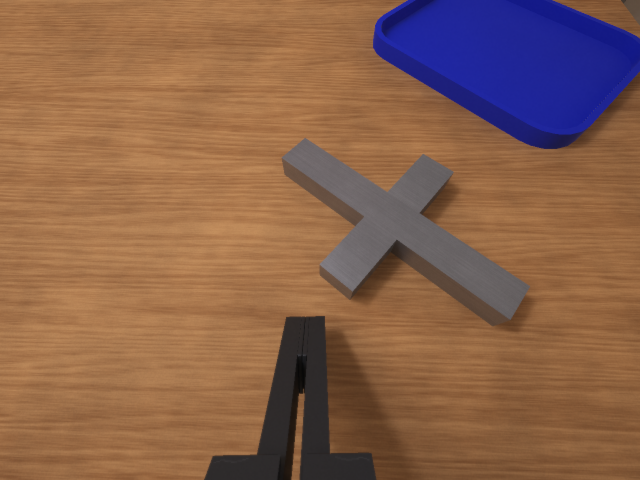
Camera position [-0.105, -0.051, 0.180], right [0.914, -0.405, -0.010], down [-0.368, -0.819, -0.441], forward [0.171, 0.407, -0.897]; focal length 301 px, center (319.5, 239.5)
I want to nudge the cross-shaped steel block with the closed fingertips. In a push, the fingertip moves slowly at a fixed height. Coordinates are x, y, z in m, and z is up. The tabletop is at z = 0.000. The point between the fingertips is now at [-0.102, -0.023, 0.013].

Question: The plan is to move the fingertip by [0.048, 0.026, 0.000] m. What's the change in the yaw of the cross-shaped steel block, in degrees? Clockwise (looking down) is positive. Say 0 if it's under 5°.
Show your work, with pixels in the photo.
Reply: The push goes from [306, 332] to [363, 258].
In the photo, it goes mostly up.
The center of mass is at [388, 222].
The push's line passes through the center of mass.
Pushing up, through the center of mass, slides it with almost no turn.
Answer: 0
